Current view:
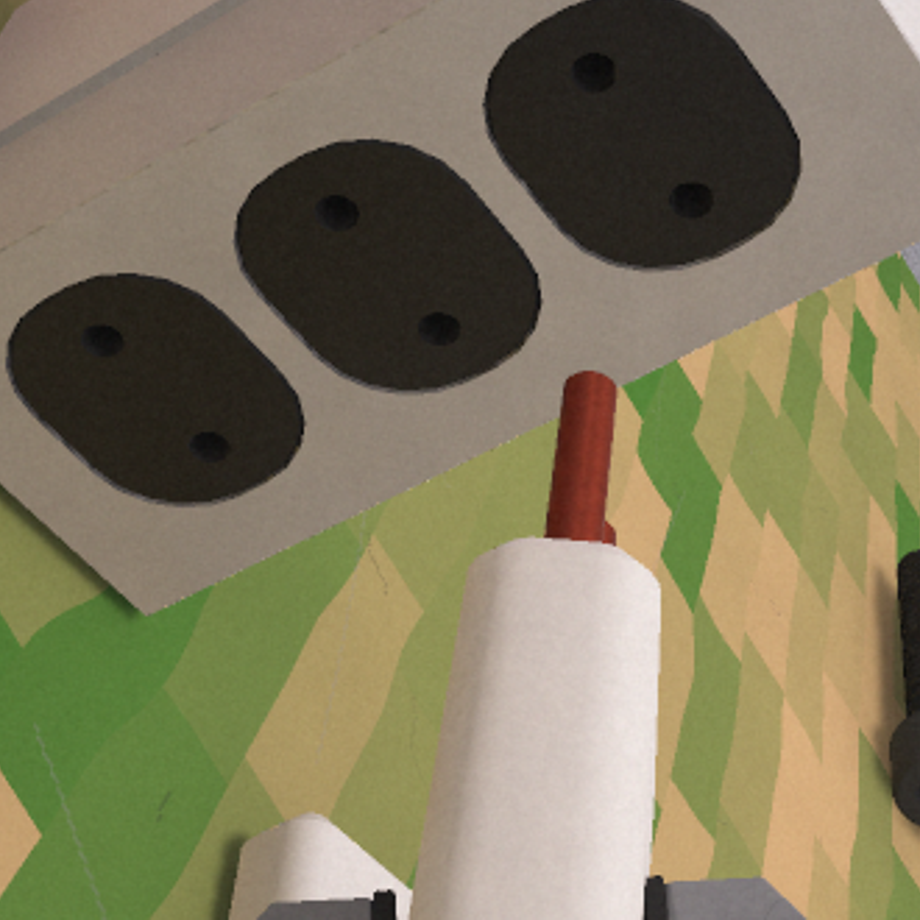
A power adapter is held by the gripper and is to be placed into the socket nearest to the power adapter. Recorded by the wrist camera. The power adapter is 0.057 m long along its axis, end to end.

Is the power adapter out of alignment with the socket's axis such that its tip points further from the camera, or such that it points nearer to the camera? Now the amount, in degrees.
7° nearer

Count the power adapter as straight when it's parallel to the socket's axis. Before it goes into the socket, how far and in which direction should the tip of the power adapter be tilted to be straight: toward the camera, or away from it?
7° away from the camera

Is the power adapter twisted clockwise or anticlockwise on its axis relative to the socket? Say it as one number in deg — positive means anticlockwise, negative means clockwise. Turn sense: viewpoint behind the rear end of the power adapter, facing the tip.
-33

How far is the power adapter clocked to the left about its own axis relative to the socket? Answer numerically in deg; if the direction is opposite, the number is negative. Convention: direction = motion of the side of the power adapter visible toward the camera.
-33
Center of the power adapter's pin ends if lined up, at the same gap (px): [653, 414]
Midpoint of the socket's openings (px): [643, 138]

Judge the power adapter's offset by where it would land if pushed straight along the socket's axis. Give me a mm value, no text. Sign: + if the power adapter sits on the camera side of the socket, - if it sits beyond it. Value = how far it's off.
-5

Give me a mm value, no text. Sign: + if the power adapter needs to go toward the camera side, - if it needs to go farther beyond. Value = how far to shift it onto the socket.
5
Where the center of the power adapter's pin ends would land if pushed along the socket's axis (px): [593, 177]

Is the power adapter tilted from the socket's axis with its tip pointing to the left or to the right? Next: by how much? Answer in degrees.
5° right

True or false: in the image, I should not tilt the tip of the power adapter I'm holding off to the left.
False

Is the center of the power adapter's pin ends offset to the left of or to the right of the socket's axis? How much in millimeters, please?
5 mm left

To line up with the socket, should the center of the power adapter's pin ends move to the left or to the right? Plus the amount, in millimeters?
5 mm right
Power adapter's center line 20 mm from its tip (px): [567, 681]
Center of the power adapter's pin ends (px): [591, 458]
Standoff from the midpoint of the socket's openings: 40 mm
